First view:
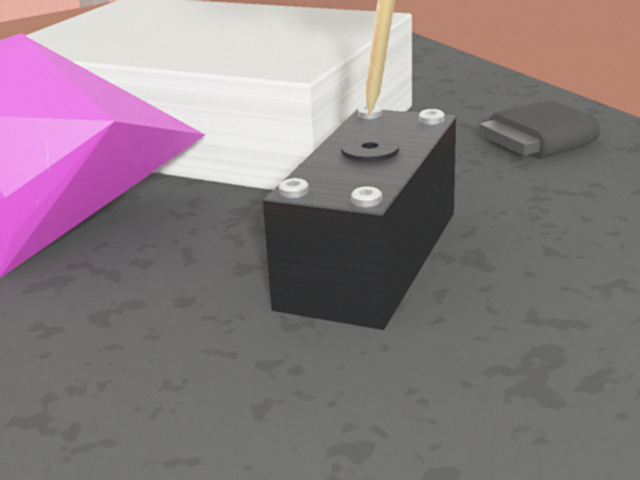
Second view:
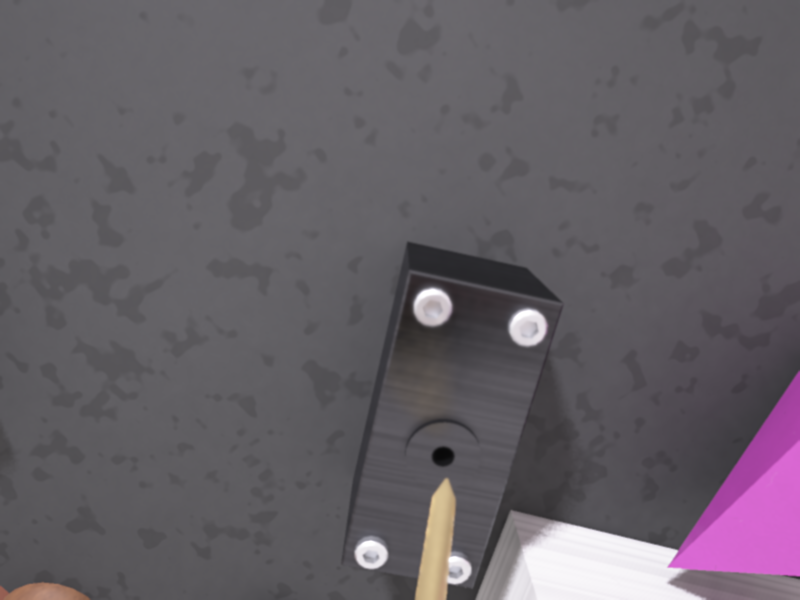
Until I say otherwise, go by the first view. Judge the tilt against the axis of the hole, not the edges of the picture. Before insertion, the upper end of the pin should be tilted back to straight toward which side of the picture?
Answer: Left
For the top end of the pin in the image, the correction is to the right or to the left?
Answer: left
